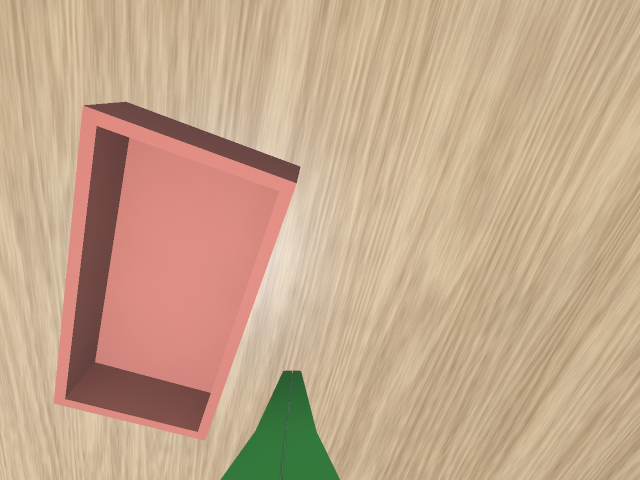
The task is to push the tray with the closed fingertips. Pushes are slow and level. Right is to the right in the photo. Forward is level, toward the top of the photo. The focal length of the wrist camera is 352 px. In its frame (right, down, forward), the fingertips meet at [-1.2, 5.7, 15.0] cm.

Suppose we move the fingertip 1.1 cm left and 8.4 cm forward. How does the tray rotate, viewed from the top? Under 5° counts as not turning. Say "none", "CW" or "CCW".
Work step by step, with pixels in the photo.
The push goes from [292, 373] to [251, 179].
In the photo, it goes mostly up.
The center of mass is at [173, 286].
The push's line passes right of the center of mass.
Pushing up, right of the center of mass, turns it counterclockwise.
Answer: CCW
